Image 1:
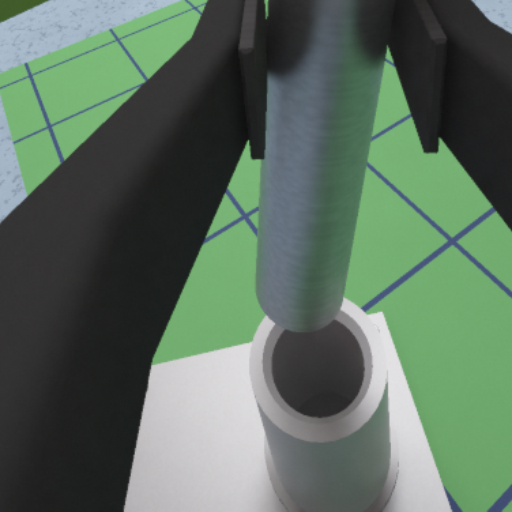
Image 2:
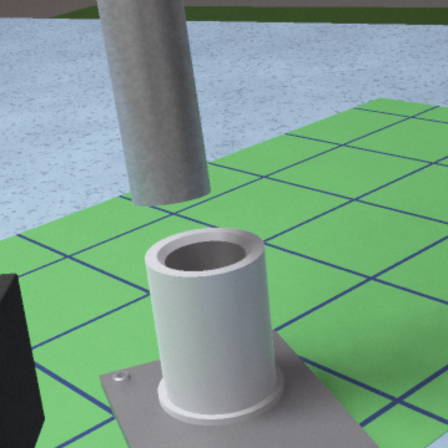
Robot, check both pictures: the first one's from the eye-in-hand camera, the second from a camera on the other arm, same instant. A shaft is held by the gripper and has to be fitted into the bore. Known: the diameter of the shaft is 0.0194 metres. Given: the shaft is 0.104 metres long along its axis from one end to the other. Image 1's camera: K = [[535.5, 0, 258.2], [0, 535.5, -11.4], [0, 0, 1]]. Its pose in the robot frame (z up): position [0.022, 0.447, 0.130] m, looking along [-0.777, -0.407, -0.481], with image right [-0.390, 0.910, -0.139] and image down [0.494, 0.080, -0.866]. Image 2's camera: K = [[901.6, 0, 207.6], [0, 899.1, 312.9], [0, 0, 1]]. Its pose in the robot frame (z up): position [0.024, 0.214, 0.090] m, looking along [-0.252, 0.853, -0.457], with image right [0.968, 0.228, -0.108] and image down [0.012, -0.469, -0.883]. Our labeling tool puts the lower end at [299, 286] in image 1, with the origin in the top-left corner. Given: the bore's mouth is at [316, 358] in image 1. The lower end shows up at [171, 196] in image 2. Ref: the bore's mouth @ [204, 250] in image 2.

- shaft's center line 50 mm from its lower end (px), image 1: [318, 111]
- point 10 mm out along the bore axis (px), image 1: [312, 333]
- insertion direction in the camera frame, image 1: [0.14, 0.87, 0.48]
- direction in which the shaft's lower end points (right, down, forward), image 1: [-0.03, 0.88, 0.48]
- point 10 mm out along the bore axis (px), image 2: [200, 214]
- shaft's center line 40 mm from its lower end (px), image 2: [144, 26]
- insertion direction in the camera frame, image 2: [0.11, 0.88, 0.46]
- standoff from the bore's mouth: 16.3 mm
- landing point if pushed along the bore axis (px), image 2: [180, 257]
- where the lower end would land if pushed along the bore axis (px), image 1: [306, 328]
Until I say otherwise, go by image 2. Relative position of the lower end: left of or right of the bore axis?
left
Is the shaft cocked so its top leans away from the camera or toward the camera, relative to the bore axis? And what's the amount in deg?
away, 10°
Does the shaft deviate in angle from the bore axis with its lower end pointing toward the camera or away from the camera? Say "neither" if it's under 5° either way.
toward
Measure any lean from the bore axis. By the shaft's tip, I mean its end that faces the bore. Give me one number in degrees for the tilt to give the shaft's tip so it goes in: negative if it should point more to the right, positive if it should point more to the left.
+2°
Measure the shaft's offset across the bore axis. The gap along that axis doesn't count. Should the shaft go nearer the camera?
No
